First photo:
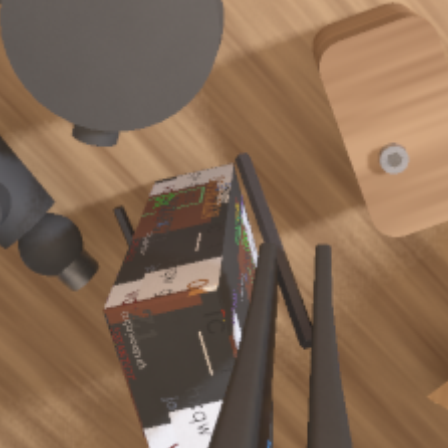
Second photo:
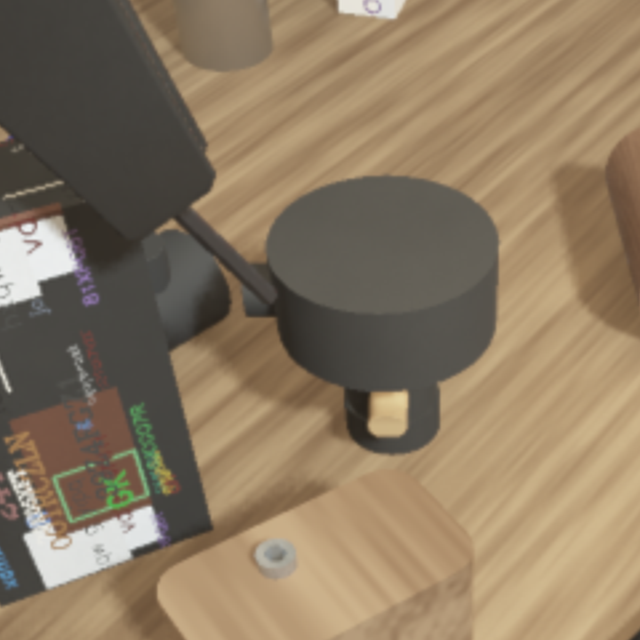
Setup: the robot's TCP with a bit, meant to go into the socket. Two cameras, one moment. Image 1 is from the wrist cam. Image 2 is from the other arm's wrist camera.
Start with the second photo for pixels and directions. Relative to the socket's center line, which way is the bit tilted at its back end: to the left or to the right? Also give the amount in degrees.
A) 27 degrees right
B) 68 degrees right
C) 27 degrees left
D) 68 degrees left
C
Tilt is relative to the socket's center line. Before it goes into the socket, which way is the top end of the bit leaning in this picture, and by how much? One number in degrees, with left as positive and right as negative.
27°
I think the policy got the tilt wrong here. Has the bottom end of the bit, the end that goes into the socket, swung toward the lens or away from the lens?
away
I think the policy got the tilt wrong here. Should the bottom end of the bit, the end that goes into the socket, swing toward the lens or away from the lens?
toward
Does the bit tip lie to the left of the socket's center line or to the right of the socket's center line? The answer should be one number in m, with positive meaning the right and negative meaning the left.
0.006
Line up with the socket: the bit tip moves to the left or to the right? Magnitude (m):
0.006 m left
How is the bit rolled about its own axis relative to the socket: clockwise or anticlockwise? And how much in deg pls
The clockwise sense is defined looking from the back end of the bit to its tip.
Unclear from this view: probably between 37 degrees clockwise and 2 degrees clockwise. I'd look again from closer, or from another side.
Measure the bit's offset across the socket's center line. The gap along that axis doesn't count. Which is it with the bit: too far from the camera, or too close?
Too far from the camera, 34 mm.
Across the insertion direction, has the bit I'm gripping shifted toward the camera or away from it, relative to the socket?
It has shifted away from the camera.
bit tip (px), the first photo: x=242, y=157
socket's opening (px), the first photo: x=394, y=160
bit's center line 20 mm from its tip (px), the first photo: x=270, y=236
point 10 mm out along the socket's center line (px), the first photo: x=401, y=174
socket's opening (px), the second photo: x=275, y=553
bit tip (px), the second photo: x=269, y=296
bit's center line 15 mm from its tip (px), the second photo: x=216, y=245
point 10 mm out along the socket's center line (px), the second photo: x=266, y=508
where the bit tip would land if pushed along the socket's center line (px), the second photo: x=287, y=409
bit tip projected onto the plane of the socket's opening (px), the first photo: x=245, y=127
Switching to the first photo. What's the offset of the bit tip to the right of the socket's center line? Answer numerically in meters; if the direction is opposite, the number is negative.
-0.031
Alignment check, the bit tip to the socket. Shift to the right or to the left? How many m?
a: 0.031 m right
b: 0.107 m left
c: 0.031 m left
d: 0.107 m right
a
